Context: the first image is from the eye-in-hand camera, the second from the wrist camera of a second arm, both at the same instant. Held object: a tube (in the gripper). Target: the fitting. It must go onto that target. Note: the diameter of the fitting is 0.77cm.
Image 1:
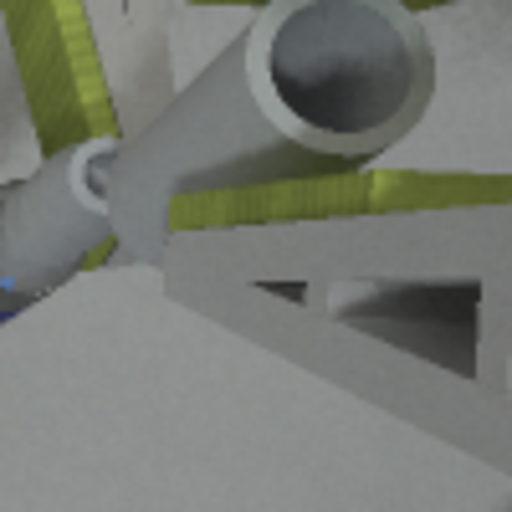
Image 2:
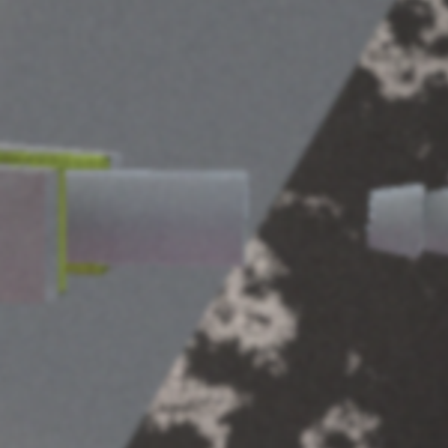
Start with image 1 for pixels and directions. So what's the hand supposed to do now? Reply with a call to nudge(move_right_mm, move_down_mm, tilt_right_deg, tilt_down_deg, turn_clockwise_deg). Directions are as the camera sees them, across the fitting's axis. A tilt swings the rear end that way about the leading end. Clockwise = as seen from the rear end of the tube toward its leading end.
nudge(-0.8, -5.0, 0, 4, 0)
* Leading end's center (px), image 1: (182, 200)
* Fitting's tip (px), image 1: (109, 175)
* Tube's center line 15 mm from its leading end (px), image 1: (260, 134)
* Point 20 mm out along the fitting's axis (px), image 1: (197, 107)
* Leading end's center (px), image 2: (247, 219)
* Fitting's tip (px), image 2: (370, 219)
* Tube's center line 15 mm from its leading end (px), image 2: (116, 217)
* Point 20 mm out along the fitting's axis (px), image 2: (186, 214)
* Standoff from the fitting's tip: 13.6 mm
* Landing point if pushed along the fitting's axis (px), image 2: (369, 223)
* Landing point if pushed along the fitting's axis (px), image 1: (122, 239)
